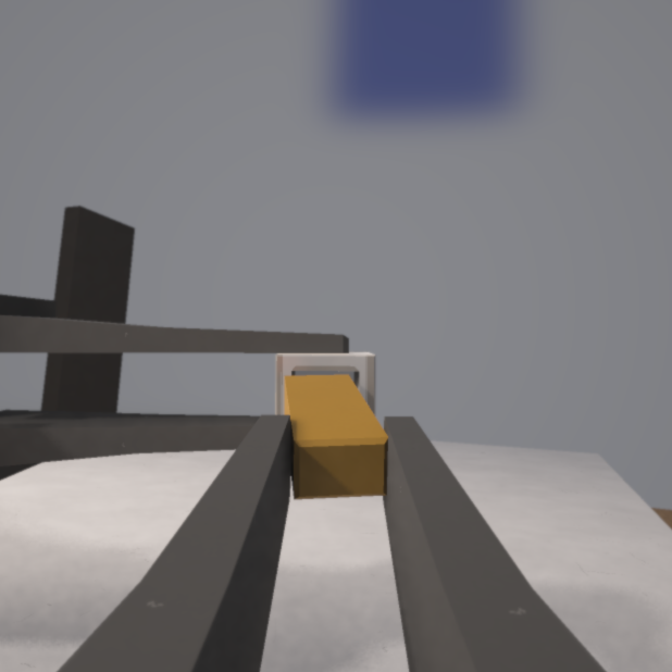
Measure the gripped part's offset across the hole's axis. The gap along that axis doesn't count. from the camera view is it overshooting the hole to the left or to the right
to the left

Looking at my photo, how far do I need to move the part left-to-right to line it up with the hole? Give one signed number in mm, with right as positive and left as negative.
+2.5 mm

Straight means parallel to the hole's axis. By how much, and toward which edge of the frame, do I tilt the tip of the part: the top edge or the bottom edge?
9° toward the bottom edge

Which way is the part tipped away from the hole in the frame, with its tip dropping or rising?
rising

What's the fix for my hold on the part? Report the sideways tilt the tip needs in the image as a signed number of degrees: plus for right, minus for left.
6°
